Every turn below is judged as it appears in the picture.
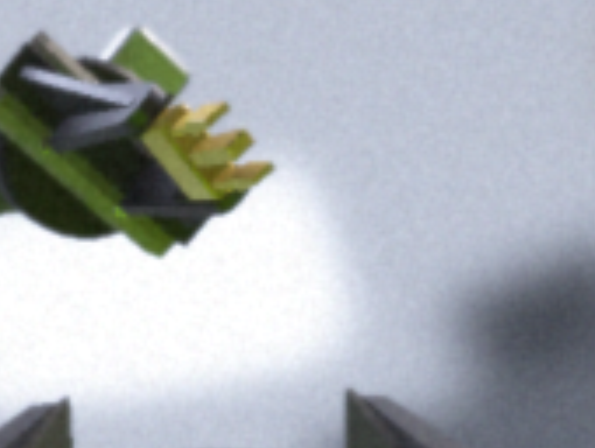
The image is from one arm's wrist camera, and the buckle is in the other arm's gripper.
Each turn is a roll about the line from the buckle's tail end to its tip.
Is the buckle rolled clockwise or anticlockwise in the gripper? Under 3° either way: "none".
Clockwise
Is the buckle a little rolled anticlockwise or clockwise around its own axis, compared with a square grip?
Clockwise
